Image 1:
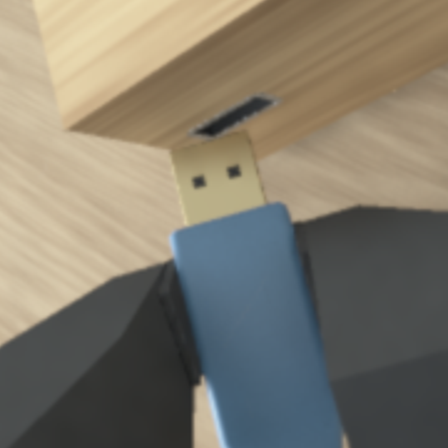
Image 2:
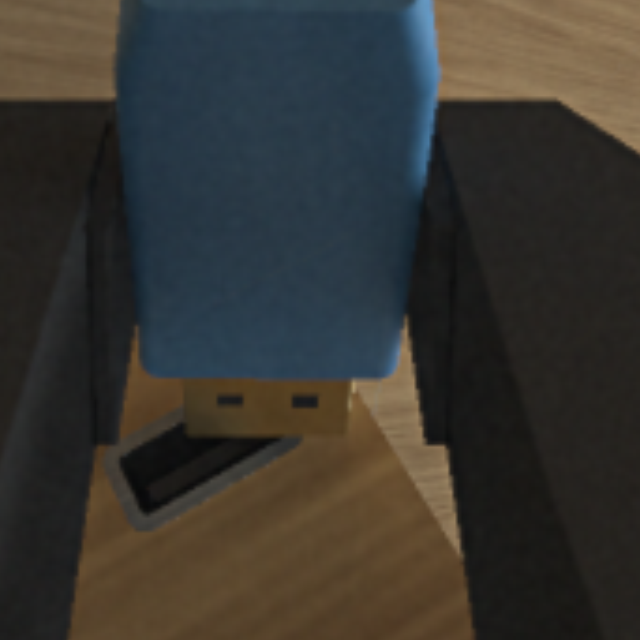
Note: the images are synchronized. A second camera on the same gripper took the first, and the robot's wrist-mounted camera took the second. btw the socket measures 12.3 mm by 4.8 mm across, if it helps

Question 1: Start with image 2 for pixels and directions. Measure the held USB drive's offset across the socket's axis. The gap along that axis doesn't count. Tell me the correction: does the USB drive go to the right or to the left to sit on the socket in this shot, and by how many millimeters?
To the left, 4.7 millimeters
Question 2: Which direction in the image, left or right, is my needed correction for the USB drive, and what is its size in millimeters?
Left, 4.7 mm
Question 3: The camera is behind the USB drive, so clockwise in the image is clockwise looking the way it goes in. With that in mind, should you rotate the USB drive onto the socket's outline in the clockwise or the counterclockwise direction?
Rotate it in the counterclockwise direction.
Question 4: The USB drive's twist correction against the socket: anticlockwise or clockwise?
The twist correction is anticlockwise.
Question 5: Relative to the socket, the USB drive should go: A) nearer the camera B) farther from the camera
A
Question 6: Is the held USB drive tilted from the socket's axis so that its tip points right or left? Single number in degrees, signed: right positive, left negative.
-1.0
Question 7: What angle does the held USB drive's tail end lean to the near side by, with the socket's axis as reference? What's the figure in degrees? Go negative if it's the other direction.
-2.4
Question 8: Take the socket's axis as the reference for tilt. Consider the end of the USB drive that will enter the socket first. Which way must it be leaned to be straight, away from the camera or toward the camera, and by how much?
Away from the camera, 2.4°
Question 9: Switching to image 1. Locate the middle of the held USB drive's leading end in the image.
(209, 144)
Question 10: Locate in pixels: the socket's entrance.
(233, 117)
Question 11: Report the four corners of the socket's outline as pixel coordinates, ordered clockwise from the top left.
(192, 132), (256, 95), (276, 101), (212, 137)
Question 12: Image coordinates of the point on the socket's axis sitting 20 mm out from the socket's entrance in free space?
(269, 245)
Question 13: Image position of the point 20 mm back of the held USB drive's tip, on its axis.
(242, 273)
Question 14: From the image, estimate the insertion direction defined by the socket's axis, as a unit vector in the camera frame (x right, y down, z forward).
[-0.25, -0.95, 0.19]
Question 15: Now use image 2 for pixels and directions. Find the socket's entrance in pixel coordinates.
(204, 445)
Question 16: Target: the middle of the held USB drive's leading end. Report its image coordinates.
(266, 407)
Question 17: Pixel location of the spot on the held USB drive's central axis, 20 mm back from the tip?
(270, 261)
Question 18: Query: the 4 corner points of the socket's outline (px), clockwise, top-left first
(115, 458), (260, 377), (292, 432), (144, 518)
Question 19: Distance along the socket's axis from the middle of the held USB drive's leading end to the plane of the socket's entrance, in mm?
2.2 mm
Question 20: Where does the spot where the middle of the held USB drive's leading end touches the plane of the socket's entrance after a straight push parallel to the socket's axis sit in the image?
(266, 420)
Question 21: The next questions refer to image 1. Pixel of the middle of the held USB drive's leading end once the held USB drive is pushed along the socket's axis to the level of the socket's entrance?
(205, 131)
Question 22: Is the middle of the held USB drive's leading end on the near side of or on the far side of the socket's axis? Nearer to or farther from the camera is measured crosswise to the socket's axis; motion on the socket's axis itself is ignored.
far side
